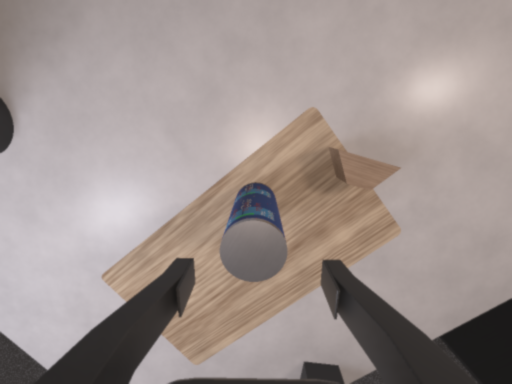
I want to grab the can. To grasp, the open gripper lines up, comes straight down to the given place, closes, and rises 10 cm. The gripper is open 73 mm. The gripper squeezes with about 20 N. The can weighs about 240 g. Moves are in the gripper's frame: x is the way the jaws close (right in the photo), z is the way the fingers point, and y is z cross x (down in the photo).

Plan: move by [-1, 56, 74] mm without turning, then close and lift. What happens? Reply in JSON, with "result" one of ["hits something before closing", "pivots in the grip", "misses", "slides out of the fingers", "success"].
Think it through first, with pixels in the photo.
Open fingertips: [218, 278] and [296, 279]
Their height above the table: 106 mm
Way in: clear.
Between the pads: nothing. They close 7 mm to the side of it.
Answer: {"result": "misses"}

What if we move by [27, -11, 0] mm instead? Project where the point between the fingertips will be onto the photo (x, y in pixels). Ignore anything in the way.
[305, 254]

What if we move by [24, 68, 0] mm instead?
[294, 363]
